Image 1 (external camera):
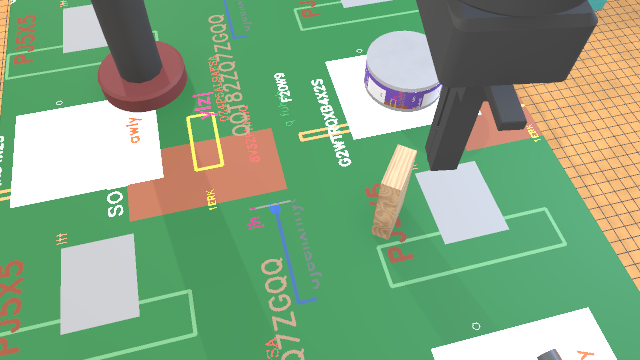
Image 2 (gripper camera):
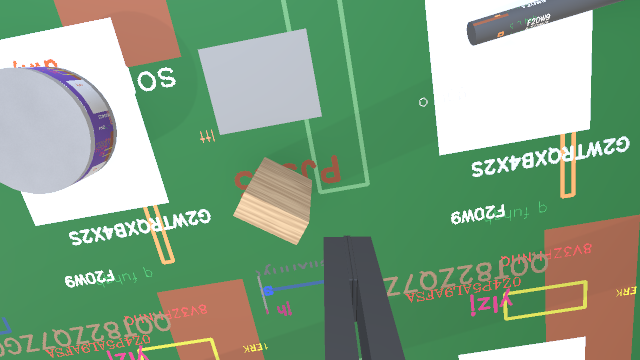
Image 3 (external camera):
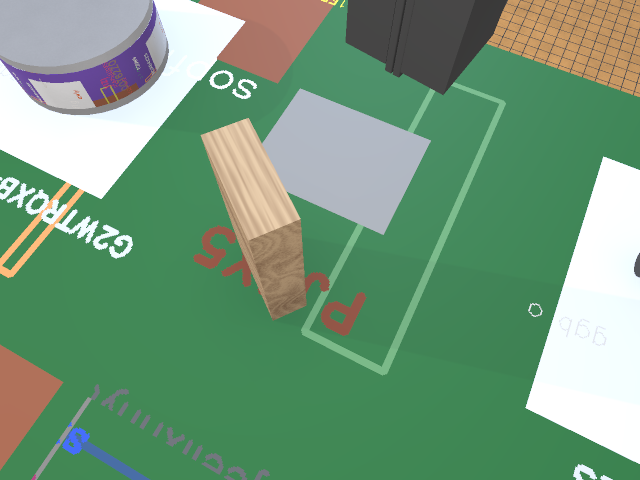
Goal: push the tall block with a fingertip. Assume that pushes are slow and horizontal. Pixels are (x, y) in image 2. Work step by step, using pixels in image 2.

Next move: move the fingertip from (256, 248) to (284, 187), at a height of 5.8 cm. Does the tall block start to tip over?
Center of mass: (278, 195)
The push is 5.8 cm up, and the edge of the base is 0.8 cm past the center of mass.
Tipping takes table friction over about 0.1, and most tables have more.
Answer: Yes
